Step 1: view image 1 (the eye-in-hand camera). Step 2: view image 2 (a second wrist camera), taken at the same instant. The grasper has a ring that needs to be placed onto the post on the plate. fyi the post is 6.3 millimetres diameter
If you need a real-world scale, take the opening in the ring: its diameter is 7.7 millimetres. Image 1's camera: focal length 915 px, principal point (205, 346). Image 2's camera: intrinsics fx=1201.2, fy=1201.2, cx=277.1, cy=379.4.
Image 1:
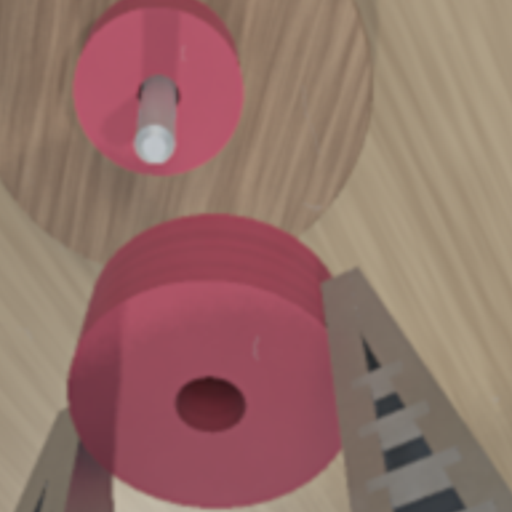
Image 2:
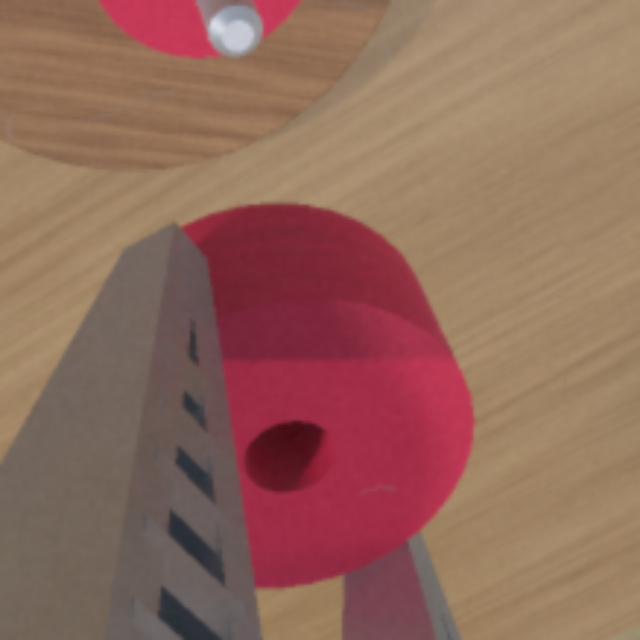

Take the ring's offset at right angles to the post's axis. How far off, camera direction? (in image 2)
6.9 mm too far from the camera.

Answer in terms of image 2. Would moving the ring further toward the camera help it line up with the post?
Yes

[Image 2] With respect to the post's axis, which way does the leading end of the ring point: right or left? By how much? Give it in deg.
right, 1°

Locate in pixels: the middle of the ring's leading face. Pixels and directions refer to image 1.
(216, 328)

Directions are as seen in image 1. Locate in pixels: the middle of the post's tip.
(154, 147)

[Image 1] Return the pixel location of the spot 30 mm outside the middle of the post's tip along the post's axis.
(147, 230)

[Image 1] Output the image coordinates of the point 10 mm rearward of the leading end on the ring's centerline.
(212, 378)

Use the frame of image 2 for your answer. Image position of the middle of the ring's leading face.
(262, 351)

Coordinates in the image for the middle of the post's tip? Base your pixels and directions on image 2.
(237, 36)

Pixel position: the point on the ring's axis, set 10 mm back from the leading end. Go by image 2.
(280, 420)

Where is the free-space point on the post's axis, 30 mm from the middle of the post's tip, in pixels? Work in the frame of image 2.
(291, 174)

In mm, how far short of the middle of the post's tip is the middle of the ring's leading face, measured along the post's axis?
45.3 mm

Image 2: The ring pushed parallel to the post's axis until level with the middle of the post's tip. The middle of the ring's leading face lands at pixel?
(191, 108)

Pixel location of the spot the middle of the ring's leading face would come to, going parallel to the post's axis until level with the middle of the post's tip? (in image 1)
(209, 180)
